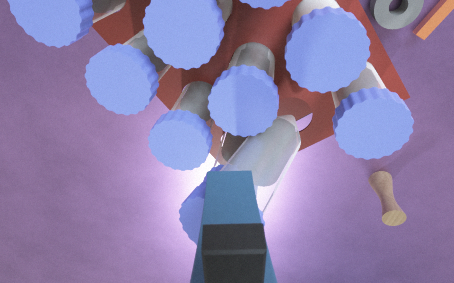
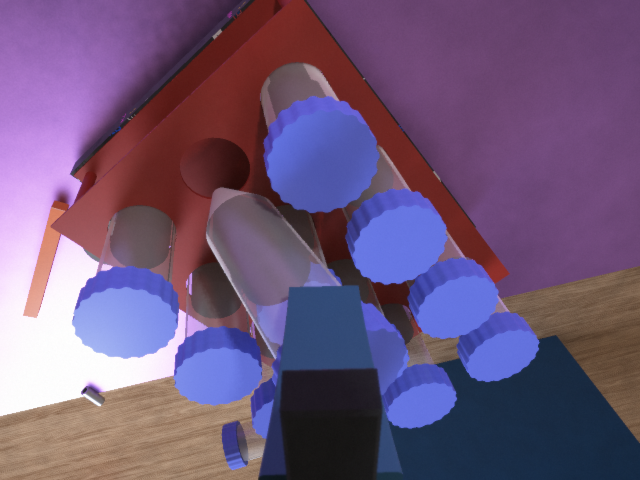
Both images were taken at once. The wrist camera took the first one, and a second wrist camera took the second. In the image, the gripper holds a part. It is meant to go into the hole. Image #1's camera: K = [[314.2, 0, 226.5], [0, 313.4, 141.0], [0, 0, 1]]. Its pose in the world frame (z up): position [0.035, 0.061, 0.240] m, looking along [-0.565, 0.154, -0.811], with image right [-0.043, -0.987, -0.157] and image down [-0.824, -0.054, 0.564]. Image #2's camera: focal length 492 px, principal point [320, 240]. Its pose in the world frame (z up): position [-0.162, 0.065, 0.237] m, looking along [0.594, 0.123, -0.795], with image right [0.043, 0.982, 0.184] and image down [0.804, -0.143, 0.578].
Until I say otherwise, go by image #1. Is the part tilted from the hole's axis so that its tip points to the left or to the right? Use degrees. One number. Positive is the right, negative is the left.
+17
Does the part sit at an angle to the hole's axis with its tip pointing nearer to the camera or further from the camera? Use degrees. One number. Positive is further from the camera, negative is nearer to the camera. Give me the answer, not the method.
+3
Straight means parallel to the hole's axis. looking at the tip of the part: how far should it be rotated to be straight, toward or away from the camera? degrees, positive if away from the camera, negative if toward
-3°
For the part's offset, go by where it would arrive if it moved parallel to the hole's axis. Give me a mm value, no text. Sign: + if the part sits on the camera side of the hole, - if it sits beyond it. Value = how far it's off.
4.8
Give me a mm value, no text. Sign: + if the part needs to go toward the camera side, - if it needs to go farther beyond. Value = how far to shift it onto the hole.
-4.8
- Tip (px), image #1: [290, 119]
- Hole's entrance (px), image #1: [290, 116]
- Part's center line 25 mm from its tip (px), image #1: [276, 139]
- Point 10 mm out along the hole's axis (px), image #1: [291, 124]
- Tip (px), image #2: [220, 195]
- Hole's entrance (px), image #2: [215, 169]
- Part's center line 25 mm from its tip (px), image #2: [244, 228]
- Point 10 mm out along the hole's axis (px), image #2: [215, 182]
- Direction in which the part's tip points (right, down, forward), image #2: [-0.47, -0.53, 0.70]
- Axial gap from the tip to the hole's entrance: 12.2 mm
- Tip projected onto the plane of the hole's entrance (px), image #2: [219, 179]
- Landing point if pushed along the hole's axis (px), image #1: [289, 109]
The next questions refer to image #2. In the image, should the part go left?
Yes
